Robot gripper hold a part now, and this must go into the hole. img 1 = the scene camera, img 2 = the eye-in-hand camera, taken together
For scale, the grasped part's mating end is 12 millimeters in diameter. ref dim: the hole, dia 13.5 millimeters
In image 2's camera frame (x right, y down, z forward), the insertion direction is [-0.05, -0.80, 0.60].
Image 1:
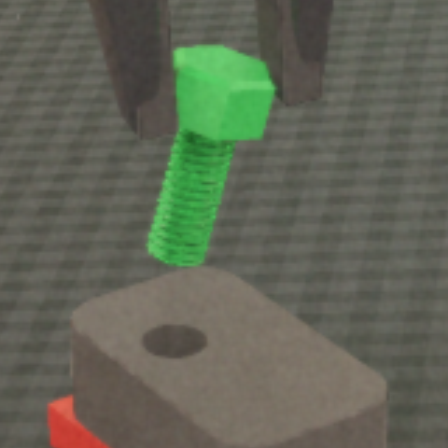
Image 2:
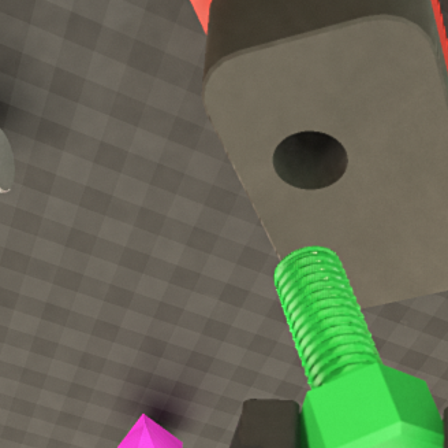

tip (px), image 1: (175, 254)
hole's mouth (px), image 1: (174, 341)
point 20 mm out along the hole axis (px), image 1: (173, 255)
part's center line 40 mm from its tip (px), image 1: (224, 69)
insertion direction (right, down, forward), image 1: [0.07, 0.86, 0.50]
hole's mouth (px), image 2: (310, 161)
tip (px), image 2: (306, 270)
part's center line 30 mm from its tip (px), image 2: (359, 411)
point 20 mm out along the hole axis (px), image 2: (311, 241)
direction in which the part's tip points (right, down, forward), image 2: [-0.30, -0.76, 0.57]
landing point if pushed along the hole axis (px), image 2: (305, 178)
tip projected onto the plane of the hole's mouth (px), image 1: (175, 351)
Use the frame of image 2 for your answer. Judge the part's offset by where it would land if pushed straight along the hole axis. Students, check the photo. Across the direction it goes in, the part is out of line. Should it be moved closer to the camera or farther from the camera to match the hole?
Closer
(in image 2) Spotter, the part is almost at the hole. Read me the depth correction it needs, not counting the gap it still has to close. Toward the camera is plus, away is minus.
+4.1 mm
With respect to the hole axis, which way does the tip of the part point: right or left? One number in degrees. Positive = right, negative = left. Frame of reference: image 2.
-15
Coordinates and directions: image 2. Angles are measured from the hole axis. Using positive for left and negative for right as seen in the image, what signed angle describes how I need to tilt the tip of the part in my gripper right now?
-15°
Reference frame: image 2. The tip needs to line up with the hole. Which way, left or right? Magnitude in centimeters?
right, 0.10 cm
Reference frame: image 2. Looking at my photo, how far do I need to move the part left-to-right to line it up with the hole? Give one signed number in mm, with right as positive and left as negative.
+1.0 mm
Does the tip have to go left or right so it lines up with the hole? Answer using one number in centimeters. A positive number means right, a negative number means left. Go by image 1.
-0.03
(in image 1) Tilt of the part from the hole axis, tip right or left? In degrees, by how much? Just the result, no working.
left, 14°
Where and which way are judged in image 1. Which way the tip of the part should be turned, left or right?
It should be turned to the right.
